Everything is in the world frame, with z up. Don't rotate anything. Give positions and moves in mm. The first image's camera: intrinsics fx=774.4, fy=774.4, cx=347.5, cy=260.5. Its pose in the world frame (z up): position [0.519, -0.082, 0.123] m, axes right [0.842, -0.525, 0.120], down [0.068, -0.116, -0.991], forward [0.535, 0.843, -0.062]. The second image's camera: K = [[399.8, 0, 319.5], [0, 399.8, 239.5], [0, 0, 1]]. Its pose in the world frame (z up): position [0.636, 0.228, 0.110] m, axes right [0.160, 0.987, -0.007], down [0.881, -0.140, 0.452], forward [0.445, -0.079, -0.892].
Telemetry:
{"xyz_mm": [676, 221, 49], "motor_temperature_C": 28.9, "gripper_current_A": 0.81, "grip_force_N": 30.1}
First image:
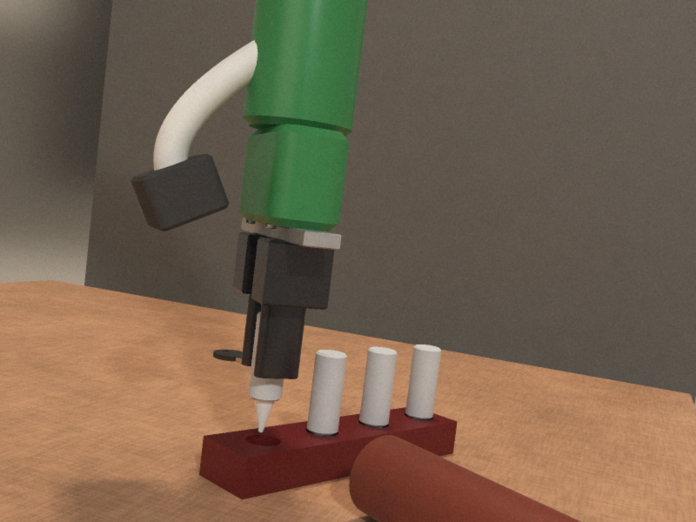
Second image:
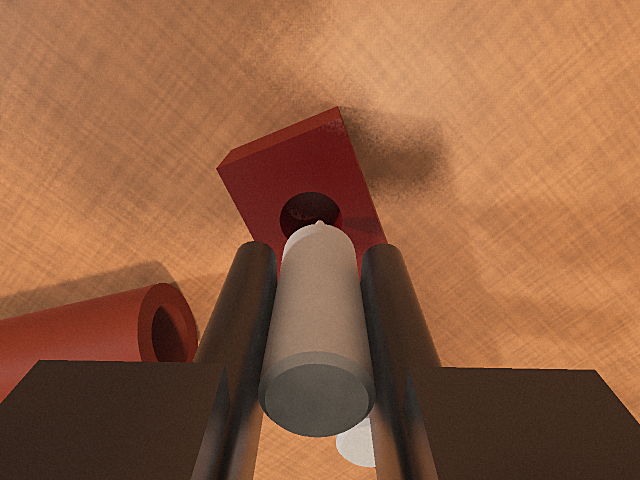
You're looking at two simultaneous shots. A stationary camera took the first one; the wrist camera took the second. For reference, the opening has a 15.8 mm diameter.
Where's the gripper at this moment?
[676, 221, 49]
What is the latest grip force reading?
30.1 N
